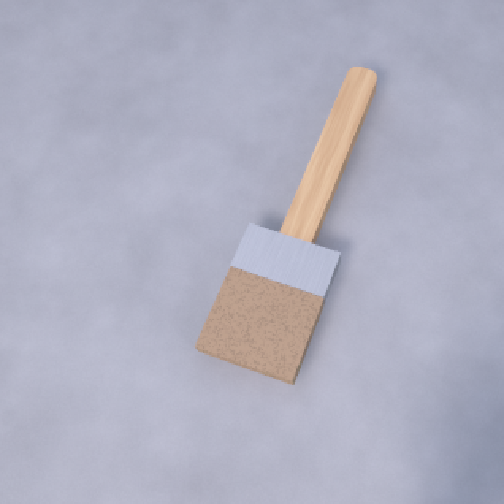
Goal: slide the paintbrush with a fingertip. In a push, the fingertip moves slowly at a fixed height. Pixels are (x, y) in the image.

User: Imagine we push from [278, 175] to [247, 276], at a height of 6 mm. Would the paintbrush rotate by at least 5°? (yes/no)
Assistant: yes
